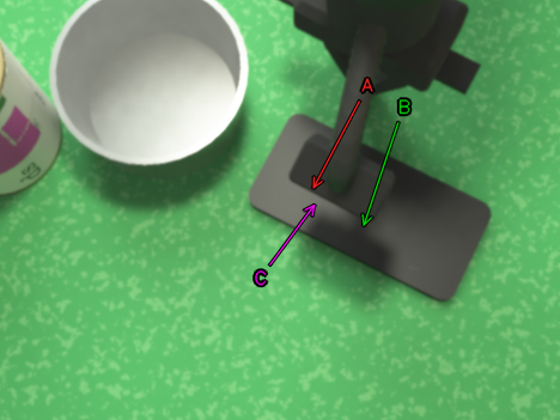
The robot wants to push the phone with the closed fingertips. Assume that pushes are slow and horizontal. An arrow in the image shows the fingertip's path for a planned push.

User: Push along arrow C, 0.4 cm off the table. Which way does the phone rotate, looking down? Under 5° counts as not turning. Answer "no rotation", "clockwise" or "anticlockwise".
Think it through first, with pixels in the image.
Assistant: The push goes from [269, 264] to [314, 205].
In the image, it goes mostly up.
The center of mass is at [369, 205].
The push's line passes left of the center of mass.
Pushing up, left of the center of mass, turns it clockwise.
Answer: clockwise
